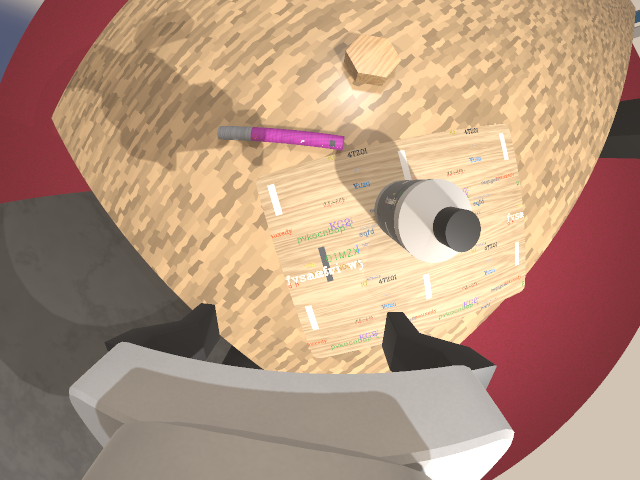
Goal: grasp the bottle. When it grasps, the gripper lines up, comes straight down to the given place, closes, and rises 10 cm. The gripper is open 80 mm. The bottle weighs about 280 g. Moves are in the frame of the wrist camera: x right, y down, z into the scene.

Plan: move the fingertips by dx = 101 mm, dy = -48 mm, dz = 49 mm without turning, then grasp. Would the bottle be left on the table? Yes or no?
No

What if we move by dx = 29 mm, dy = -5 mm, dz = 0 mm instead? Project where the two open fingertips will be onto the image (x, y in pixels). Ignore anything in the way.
(274, 316) and (439, 316)

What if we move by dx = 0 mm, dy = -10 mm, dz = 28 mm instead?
(234, 291) and (373, 296)
